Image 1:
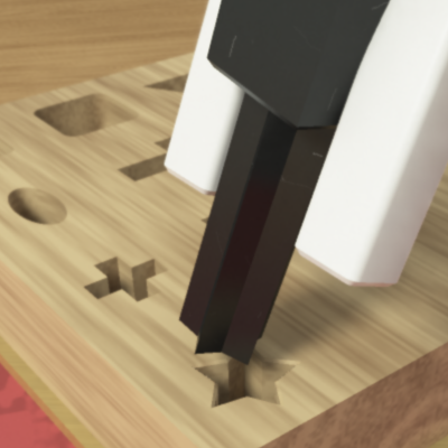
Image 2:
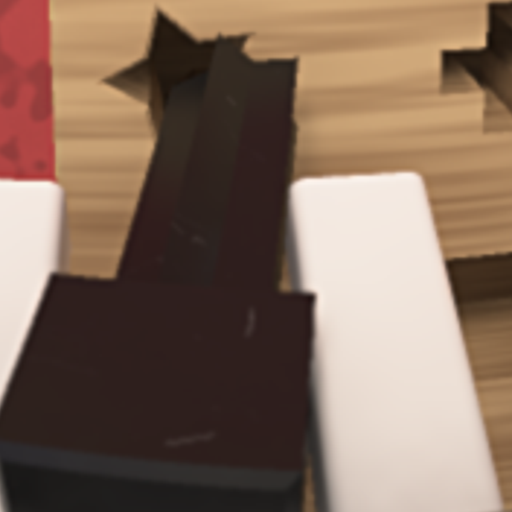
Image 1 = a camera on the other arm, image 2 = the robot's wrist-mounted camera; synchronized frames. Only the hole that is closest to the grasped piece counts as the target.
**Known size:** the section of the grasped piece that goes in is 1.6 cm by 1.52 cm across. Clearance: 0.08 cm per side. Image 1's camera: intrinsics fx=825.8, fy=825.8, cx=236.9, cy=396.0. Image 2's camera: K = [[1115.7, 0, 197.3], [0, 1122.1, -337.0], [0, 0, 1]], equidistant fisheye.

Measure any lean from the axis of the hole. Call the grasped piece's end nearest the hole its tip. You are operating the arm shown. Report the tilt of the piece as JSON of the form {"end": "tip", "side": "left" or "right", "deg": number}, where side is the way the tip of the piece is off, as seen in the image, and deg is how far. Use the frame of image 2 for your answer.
{"end": "tip", "side": "right", "deg": 11}
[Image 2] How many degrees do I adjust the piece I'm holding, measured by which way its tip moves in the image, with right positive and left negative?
-11°
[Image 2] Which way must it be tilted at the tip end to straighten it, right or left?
left
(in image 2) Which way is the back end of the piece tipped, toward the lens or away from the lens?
Away from the lens
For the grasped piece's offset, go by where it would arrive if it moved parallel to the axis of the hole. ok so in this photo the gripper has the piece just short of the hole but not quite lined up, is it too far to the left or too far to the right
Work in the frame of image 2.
too far to the right
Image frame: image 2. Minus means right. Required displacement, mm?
6.8 mm
